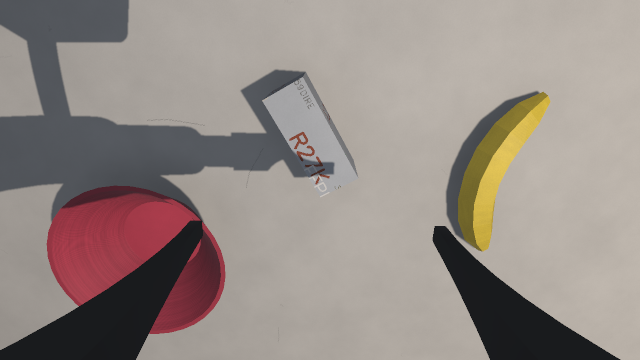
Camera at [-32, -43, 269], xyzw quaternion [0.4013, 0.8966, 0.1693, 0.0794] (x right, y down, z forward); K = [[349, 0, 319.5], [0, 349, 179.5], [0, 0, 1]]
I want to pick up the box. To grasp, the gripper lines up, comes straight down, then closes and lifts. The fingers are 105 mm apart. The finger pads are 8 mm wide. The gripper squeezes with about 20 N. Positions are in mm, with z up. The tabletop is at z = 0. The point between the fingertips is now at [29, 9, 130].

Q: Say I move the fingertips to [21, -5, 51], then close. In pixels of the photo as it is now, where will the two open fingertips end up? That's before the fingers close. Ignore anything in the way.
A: [230, 146] and [391, 150]

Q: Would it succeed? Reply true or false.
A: false

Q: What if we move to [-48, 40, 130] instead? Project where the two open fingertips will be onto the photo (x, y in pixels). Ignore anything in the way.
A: [371, 149] and [624, 155]

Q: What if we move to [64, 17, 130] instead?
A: [176, 284] and [391, 289]
